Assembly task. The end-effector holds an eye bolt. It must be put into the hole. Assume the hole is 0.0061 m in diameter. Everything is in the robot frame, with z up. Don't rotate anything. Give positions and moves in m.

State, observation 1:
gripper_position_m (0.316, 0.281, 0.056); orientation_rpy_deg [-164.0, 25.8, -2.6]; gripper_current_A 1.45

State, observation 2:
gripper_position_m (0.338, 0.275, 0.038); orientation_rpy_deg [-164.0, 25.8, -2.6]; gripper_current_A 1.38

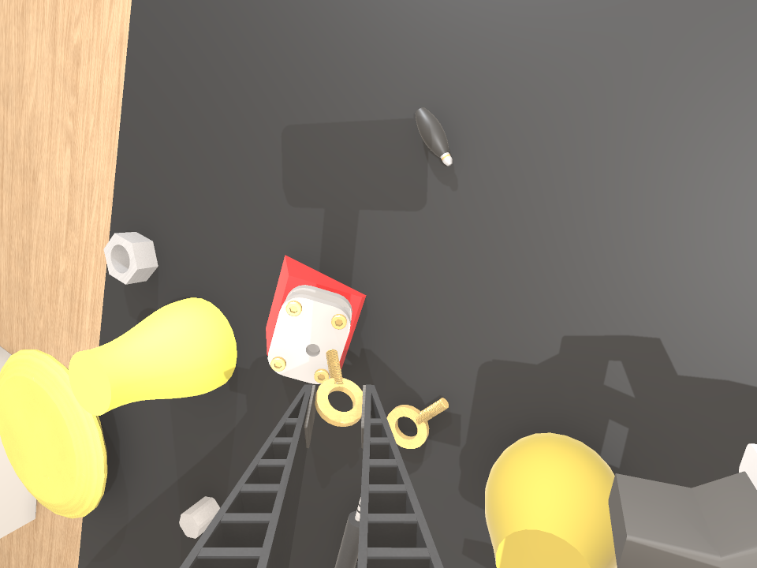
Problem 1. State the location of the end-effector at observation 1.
(0.316, 0.281, 0.056)
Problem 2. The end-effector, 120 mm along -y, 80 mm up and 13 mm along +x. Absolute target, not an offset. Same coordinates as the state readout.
(0.351, 0.155, 0.118)
